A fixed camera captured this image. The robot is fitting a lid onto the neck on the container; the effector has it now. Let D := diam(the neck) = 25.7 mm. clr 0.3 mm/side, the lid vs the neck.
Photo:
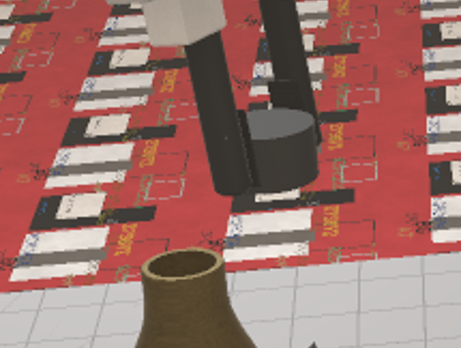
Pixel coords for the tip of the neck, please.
(182, 263)
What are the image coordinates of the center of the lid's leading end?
(270, 177)
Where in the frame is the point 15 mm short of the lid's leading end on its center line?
(266, 133)
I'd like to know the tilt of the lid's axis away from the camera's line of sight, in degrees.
70°
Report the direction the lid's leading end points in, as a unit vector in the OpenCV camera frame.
[0.05, 0.95, 0.31]
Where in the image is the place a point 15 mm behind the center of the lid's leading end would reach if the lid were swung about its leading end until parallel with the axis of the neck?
(266, 133)
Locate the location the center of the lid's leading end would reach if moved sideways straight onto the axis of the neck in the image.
(177, 216)
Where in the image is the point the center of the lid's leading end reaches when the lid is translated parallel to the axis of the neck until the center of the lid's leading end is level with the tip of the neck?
(275, 223)
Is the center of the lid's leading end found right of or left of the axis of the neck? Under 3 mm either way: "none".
Right
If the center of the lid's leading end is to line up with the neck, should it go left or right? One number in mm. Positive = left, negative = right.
30.1
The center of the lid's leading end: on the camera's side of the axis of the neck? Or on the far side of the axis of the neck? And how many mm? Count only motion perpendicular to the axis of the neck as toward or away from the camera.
Far side, 25.6 mm
